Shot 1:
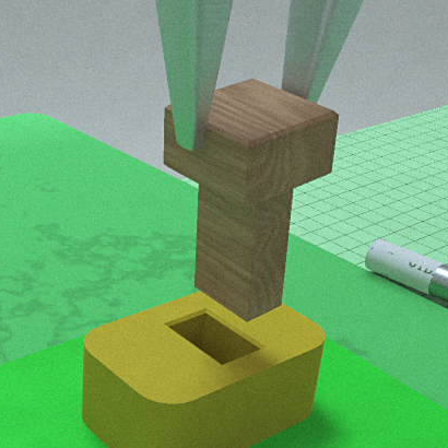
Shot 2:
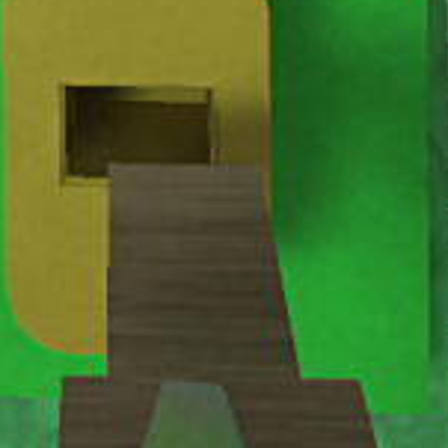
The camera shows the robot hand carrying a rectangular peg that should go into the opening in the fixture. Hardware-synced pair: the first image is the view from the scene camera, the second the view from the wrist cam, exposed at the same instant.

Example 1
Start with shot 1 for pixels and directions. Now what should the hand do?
Tilt the rectangular peg's rear end 2 degrees right and 5 degrees farther from the camera, pivoting on its tip. Shift the rectangular peg 5.4 mm left and 4.4 mm farther from the camera. Then slide it straight in.
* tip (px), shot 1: (237, 295)
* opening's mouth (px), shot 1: (213, 335)
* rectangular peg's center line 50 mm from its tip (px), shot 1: (248, 137)
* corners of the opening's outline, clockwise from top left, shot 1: (168, 324), (206, 310), (261, 346), (222, 362)
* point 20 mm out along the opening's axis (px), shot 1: (220, 277)
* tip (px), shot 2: (184, 205)
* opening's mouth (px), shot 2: (138, 136)
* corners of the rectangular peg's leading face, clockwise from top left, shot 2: (108, 163), (259, 164), (259, 246), (110, 245)
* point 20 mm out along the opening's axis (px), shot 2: (137, 222)
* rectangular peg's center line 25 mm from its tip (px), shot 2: (198, 364)
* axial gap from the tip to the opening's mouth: 17.0 mm
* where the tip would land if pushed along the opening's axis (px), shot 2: (180, 134)
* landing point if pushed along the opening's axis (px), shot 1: (231, 345)
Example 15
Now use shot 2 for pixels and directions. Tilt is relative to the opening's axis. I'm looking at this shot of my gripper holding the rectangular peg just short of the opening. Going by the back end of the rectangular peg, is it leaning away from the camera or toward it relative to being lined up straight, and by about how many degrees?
Away from the camera, 5°
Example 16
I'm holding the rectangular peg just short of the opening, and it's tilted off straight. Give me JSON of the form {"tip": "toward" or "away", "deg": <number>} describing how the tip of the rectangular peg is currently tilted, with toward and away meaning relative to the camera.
{"tip": "toward", "deg": 5}
